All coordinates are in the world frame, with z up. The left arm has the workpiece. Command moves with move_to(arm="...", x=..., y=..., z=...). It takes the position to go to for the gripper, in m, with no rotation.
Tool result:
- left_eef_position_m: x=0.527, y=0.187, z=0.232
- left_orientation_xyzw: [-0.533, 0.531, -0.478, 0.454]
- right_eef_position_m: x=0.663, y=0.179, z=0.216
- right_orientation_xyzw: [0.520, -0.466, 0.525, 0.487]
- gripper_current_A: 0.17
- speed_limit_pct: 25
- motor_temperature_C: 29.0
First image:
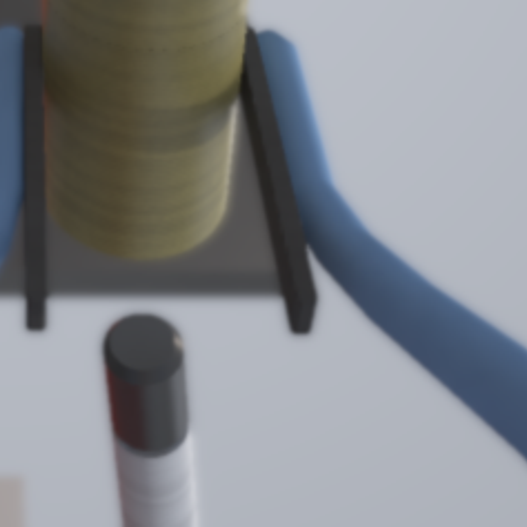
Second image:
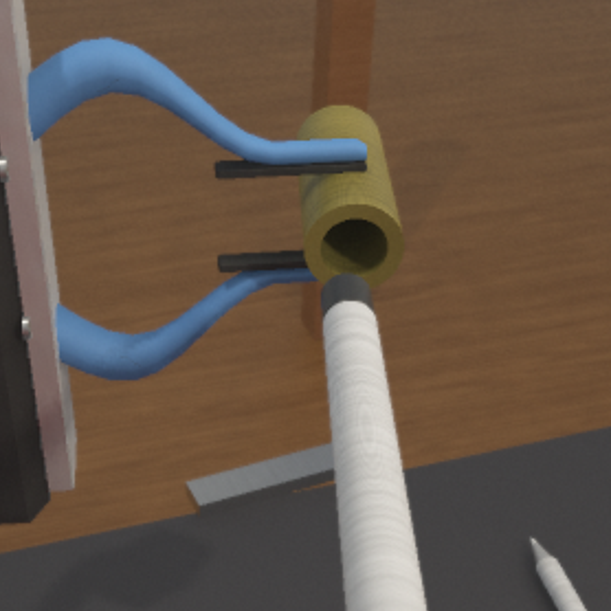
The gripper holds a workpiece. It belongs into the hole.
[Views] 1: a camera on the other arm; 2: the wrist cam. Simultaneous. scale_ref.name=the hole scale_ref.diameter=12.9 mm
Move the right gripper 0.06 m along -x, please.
move_to(arm="right", x=0.603, y=0.179, z=0.216)
